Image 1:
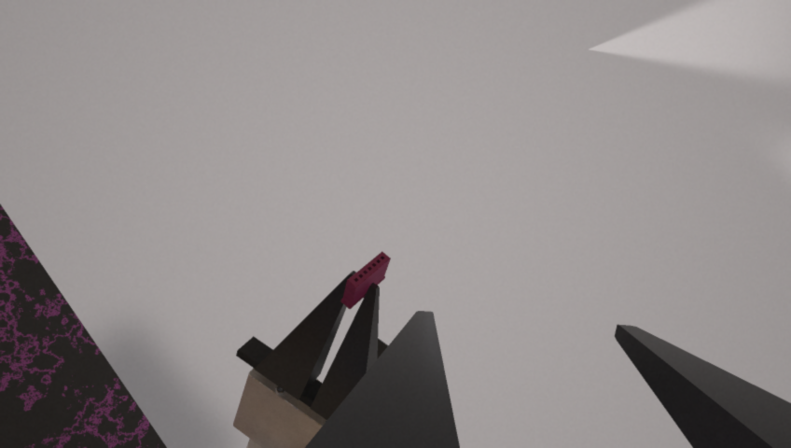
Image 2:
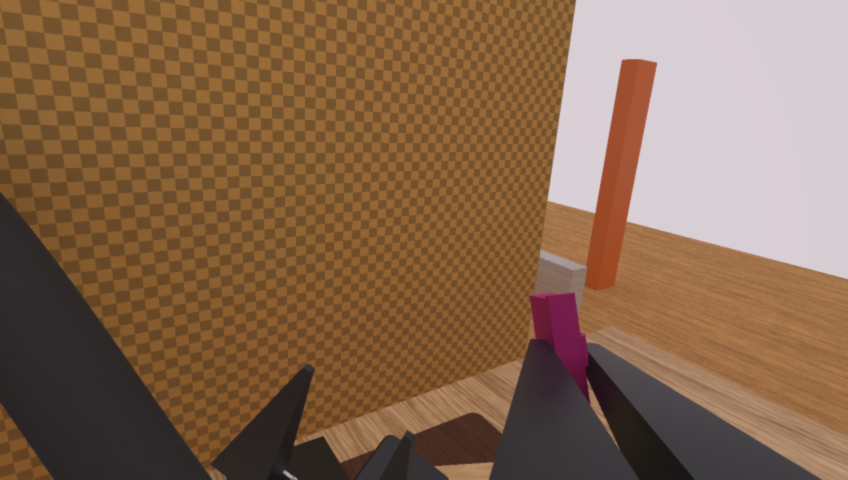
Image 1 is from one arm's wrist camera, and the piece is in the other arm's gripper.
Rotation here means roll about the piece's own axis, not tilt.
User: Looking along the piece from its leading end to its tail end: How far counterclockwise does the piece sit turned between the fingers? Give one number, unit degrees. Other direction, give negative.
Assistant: -11
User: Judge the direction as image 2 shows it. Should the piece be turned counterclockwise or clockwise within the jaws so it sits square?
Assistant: Clockwise
